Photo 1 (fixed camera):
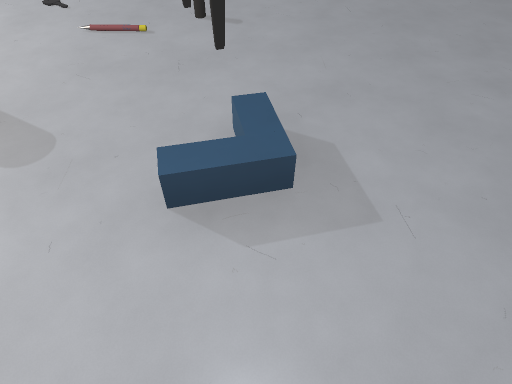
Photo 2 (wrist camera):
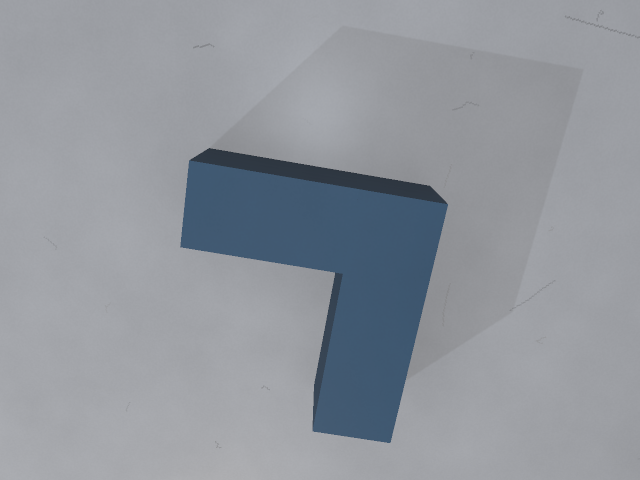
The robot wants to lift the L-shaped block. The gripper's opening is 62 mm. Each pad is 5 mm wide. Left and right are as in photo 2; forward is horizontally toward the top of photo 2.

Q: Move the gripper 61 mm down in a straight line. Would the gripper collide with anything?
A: No
